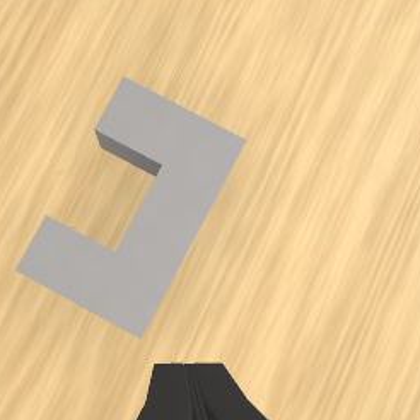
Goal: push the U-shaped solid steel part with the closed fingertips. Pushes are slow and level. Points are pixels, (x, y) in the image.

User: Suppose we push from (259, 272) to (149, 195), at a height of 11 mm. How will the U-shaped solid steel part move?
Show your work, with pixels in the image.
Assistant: In the image, it goes mostly left.
The center of mass is at (141, 214).
The push's line passes above the center of mass.
Pushing left, above the center of mass, turns it counterclockwise.
Answer: It slides, and turns counterclockwise by about 25° (seen from above).
